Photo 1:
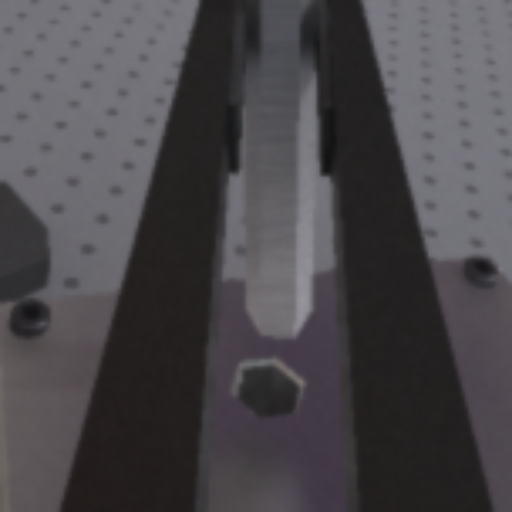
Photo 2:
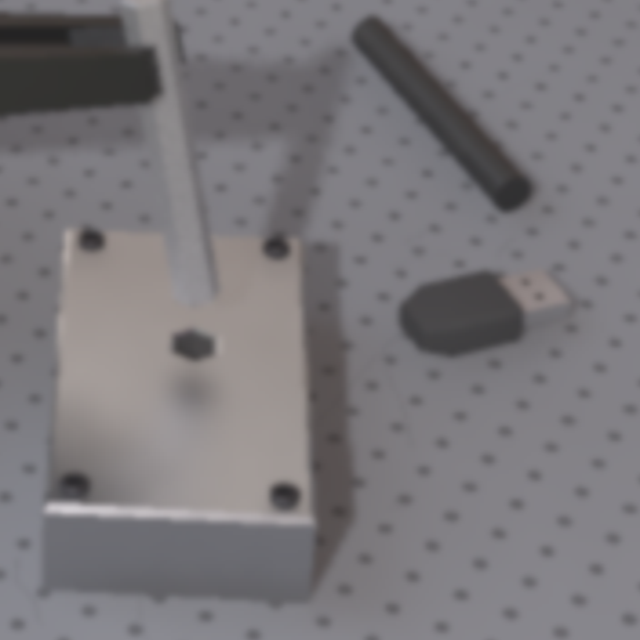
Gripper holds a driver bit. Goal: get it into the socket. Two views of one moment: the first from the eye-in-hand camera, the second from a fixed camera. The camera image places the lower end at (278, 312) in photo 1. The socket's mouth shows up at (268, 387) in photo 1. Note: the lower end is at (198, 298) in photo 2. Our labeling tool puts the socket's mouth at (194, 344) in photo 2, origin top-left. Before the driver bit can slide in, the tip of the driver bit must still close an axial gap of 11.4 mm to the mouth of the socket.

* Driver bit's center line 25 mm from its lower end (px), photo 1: (279, 176)
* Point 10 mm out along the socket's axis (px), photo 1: (277, 322)
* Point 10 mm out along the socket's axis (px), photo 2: (196, 303)
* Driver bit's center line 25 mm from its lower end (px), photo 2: (177, 180)
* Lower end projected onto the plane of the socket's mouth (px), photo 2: (195, 344)
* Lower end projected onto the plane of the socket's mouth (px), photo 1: (267, 385)
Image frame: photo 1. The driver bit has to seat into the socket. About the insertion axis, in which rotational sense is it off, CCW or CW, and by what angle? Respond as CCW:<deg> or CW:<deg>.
CW:18
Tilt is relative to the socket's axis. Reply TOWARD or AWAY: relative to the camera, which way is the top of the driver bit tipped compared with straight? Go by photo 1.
TOWARD
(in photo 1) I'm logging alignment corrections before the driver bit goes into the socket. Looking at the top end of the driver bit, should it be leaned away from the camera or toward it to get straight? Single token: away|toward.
away
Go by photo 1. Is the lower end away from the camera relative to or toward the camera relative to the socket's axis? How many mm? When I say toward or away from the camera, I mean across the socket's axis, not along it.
0.2 mm away
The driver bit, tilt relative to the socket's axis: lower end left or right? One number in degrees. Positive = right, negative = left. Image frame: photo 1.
6
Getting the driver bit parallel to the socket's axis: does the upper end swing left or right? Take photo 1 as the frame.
Right
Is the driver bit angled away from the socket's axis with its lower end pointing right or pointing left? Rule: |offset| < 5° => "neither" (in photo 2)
Right
